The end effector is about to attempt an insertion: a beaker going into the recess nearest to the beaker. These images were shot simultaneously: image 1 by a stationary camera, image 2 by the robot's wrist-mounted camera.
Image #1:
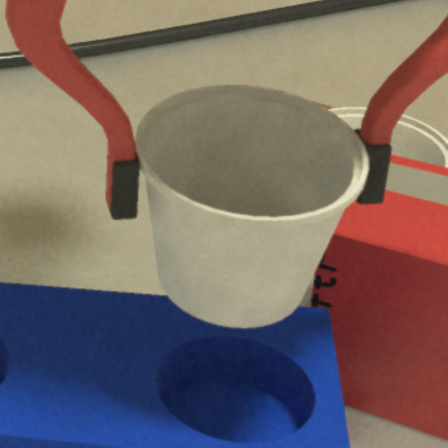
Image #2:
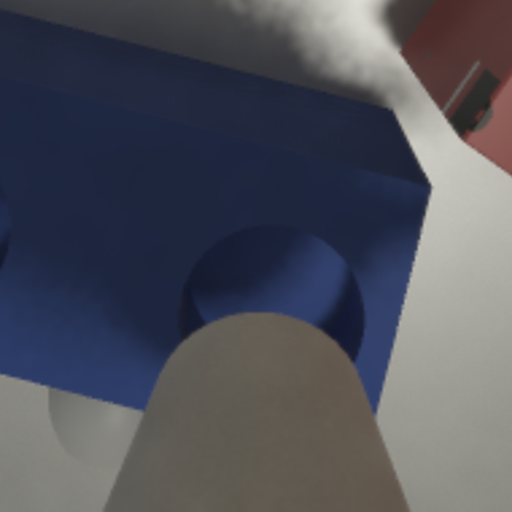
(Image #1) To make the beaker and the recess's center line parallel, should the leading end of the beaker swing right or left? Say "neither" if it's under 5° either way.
neither
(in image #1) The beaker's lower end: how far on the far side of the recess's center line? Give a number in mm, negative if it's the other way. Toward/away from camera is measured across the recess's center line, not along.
5
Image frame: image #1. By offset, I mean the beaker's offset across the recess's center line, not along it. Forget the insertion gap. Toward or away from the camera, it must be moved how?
Toward the camera
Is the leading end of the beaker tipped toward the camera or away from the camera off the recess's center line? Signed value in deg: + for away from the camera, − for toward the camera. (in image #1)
4
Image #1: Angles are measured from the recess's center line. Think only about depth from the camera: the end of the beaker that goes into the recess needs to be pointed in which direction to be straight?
Toward the camera
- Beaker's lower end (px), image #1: [229, 277]
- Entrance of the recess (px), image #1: [234, 387]
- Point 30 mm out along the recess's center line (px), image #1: [244, 289]
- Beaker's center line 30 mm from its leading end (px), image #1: [244, 176]
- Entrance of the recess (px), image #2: [271, 319]
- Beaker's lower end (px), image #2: [259, 414]
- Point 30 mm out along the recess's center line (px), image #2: [270, 456]
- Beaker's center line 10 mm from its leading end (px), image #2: [258, 481]
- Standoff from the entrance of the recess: 29 mm
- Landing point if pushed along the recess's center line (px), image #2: [262, 290]
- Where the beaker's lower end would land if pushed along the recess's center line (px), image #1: [220, 371]
